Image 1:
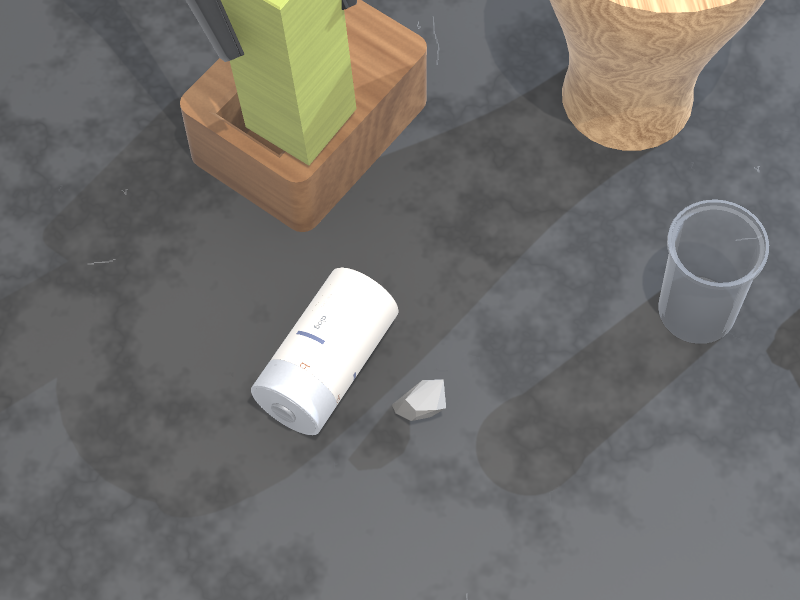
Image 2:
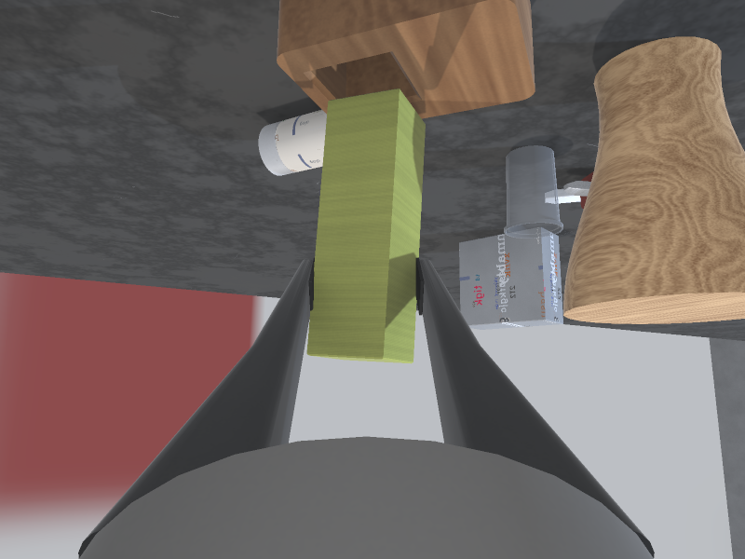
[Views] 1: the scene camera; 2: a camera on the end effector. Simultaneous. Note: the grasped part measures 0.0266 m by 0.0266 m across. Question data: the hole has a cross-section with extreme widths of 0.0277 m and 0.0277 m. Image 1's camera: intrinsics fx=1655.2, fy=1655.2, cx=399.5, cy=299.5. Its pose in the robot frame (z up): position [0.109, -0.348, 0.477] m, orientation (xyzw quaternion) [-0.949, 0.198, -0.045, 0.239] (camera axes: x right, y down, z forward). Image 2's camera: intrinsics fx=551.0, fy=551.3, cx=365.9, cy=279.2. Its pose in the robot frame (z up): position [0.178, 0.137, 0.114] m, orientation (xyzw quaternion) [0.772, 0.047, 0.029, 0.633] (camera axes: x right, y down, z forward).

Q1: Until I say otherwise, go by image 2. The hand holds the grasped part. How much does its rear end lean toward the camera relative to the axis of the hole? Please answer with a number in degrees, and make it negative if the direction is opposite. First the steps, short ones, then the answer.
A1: If it were straight, the grasped part would be seen about 62° from end-on
It's seen about 63° from end-on
Its rear end leans 63 - 62 = 1° away from the camera, so its tip points toward the camera
Answer: -1
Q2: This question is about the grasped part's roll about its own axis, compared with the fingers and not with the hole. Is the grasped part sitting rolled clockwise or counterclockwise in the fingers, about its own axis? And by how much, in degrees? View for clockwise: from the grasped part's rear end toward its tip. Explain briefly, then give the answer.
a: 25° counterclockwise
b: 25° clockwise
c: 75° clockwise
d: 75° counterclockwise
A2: Across its tip, its midline runs from x=346, y=116 to x=411, y=106
Square in the fingers, that would run from x=342, y=109 to x=413, y=113
So it's rolled about 25° counterclockwise
Answer: a
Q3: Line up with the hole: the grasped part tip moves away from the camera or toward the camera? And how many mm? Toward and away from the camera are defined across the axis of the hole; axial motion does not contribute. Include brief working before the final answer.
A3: Image 2: tip at x=378, y=111, hole at x=365, y=87
Image 1: tip at x=301, y=118, hole at x=273, y=104
Let g be the gap along the axis, d the offset away from image 2's camera, and s the offset to the right in image 2
s ≈ 4.7 mm
In image 2 it looks 8.2 mm out along the axis: 0.86 g + 0.51 d - 0.01 s = 8.2
In image 1 it looks -5.9 mm out along the axis: 0.58 g - 0.76 d + 0.3 s = -5.9
Solving: g = 2.7 mm, d = 11.7 mm
Answer: 11.7 mm toward
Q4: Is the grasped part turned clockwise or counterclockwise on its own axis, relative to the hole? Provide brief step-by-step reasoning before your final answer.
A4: Across its tip, its midline runs from x=346, y=116 to x=411, y=106
Matched to the hole, that would run from x=346, y=116 to x=412, y=106
So it's rolled about 2° counterclockwise
Answer: Counterclockwise
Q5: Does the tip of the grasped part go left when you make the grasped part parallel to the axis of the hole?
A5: Yes
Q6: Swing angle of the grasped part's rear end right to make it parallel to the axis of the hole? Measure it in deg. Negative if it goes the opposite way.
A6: 3
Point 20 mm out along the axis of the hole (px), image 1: x=268, y=69
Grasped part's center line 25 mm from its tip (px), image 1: x=293, y=77
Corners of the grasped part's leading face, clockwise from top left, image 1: x=294, y=74, x=354, y=110, x=308, y=164, x=248, y=127
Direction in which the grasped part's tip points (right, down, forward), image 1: [0.04, 0.43, 0.90]
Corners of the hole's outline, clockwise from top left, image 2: x=309, y=74, x=389, y=55, x=416, y=99, x=345, y=113
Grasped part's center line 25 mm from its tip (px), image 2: x=374, y=177
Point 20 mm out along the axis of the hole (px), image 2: x=364, y=142
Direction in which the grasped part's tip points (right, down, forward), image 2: [0.07, -0.98, 0.17]
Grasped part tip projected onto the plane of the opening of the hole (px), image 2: x=378, y=104
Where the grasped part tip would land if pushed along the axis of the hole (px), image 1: x=301, y=123
